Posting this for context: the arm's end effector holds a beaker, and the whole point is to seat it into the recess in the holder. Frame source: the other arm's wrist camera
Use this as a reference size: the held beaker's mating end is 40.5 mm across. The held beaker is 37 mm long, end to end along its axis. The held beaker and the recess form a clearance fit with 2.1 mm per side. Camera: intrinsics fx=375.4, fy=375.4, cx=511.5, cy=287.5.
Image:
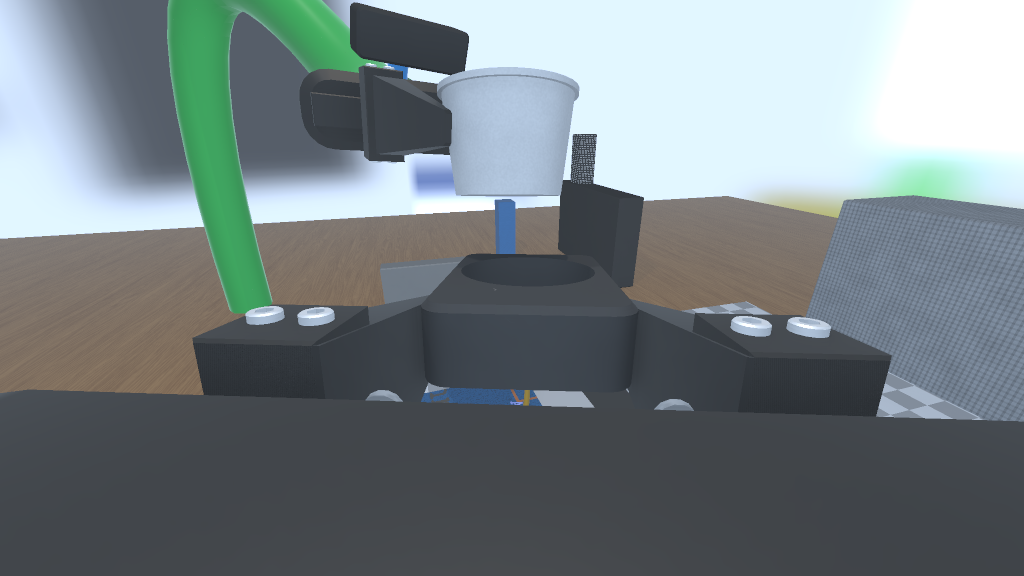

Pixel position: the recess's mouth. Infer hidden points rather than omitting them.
(527, 269)
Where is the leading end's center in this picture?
(508, 195)
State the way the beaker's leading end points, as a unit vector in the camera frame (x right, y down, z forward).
[0.00, 0.98, 0.22]
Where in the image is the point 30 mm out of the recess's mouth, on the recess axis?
(529, 177)
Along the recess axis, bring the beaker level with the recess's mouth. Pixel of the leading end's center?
(508, 255)
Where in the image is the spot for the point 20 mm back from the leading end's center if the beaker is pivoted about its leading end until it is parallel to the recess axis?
(508, 140)
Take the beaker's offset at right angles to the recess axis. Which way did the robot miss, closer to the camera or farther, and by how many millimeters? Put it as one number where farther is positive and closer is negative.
+26.2 mm
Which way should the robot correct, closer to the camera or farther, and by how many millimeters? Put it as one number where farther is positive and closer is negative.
-26.2 mm
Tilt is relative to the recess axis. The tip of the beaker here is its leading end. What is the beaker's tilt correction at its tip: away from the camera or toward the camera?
The tip needs 2° away from the camera.
